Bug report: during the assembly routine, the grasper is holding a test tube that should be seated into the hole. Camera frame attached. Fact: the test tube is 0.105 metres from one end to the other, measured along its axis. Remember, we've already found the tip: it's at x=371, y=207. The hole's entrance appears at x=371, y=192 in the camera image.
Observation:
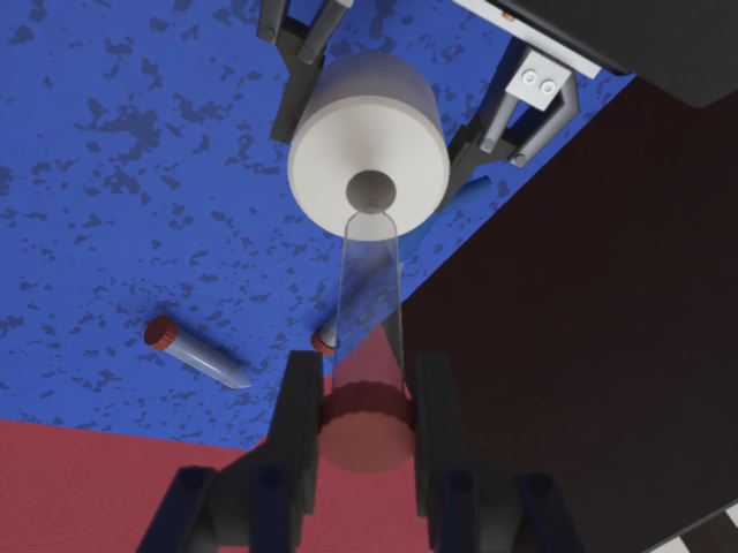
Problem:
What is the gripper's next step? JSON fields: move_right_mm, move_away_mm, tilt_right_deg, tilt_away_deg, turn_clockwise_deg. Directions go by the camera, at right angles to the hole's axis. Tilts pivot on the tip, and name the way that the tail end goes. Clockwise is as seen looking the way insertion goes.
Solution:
{"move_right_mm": -0.1, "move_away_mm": -0.2, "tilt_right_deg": 0, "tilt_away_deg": 0, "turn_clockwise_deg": 0}

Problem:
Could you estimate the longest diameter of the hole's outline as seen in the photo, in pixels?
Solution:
51

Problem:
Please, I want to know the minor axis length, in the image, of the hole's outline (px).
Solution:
45

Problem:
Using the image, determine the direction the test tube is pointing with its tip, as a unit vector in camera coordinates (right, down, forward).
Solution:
[0.01, -0.60, 0.80]

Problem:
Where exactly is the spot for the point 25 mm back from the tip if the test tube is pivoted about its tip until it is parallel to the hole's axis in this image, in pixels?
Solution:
x=370, y=245
